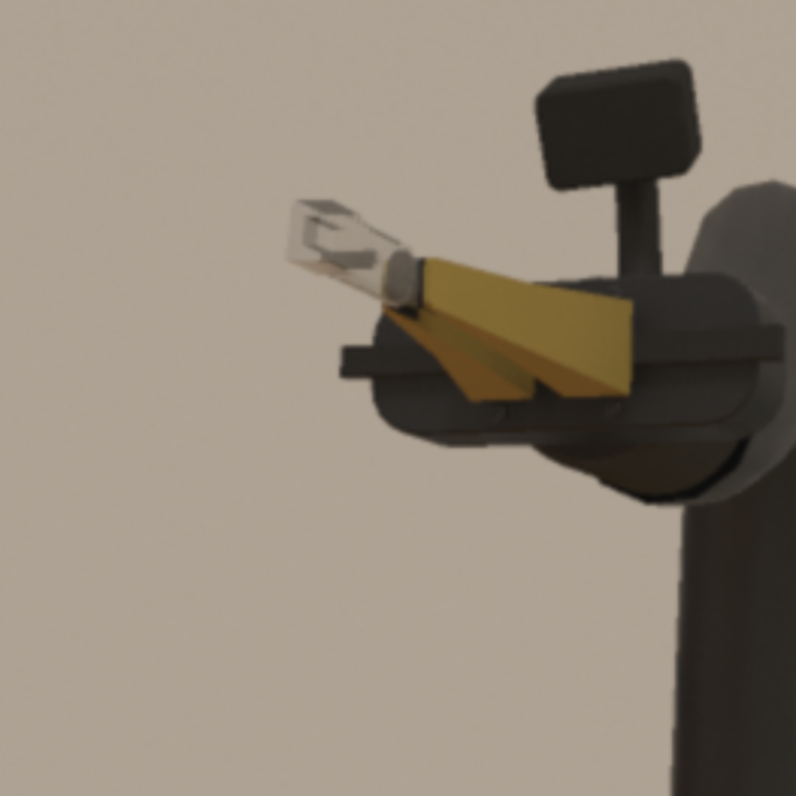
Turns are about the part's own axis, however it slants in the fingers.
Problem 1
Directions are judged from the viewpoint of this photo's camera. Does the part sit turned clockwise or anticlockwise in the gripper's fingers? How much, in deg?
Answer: 5° clockwise
